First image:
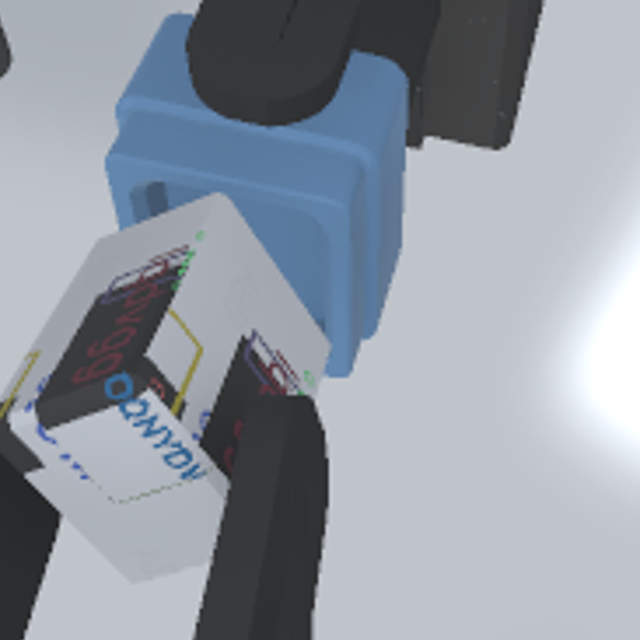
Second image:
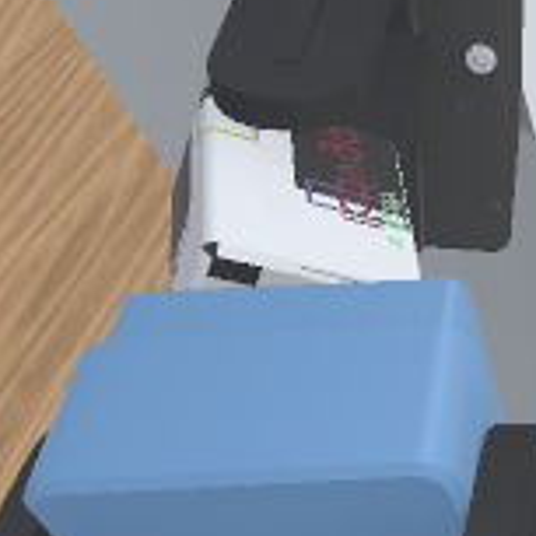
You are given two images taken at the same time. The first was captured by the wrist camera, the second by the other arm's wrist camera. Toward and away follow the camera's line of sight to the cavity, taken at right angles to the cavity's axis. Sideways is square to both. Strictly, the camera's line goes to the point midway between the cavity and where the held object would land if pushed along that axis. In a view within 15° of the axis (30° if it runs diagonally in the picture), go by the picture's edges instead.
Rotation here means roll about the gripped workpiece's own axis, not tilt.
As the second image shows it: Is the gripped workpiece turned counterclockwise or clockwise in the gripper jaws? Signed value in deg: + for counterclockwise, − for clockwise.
-21

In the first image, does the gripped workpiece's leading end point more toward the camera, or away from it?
Away

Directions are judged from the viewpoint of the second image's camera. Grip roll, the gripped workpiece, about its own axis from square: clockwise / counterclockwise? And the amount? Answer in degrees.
21 degrees clockwise

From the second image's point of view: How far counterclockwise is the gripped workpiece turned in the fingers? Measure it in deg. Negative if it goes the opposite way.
-21
